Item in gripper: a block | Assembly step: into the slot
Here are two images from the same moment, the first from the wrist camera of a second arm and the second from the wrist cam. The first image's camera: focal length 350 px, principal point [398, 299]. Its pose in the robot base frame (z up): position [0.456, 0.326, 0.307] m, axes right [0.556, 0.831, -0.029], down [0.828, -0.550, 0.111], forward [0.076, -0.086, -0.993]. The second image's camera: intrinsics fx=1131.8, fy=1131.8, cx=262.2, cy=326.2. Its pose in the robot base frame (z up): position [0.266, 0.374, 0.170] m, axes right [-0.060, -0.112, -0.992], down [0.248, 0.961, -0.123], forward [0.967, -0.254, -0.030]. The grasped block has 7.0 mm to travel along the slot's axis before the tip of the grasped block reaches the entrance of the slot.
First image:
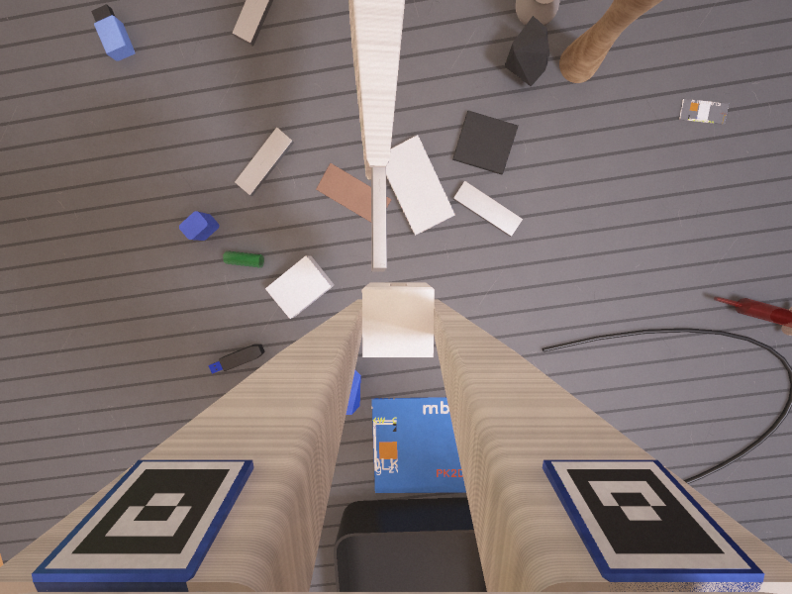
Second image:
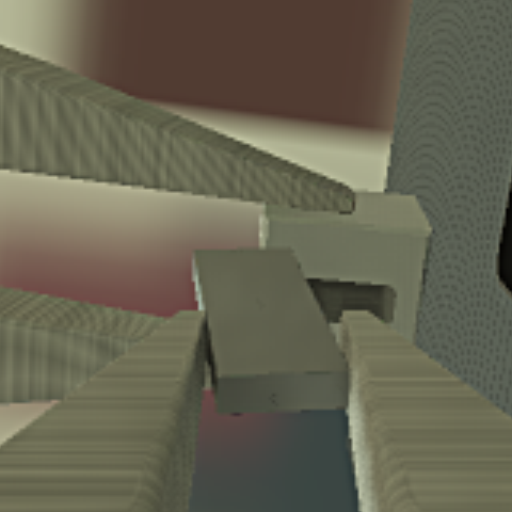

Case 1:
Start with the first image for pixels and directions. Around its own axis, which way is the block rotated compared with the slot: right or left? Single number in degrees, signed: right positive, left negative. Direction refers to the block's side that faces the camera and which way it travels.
6
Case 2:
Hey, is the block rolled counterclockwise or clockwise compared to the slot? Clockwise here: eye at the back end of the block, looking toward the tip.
counterclockwise
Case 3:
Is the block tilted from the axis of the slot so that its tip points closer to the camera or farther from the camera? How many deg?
closer, 7 deg
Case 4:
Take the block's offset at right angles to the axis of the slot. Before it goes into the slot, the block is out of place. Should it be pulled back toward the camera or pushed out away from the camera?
Pushed out
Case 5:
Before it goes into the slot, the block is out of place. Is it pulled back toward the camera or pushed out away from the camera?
Pulled back
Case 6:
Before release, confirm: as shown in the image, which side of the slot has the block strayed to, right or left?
Left
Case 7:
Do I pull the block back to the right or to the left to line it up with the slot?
right
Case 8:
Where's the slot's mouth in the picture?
[398, 284]
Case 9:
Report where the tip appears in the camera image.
[379, 270]
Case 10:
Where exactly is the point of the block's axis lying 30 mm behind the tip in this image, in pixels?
[378, 193]
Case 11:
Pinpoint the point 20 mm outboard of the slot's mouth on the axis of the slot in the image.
[398, 239]
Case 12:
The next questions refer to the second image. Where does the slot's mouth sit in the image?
[340, 302]
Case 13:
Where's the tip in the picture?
[242, 263]
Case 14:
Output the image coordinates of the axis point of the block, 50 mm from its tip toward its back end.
[276, 368]
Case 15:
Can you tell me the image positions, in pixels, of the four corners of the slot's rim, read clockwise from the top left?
[288, 275], [397, 286], [391, 328], [283, 317]
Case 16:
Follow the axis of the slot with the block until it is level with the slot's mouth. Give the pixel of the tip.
[243, 252]
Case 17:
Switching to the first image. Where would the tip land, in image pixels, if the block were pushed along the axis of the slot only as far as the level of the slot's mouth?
[379, 287]
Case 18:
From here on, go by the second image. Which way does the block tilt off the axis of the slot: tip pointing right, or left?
left
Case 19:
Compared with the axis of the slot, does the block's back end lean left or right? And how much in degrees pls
right, 7 deg
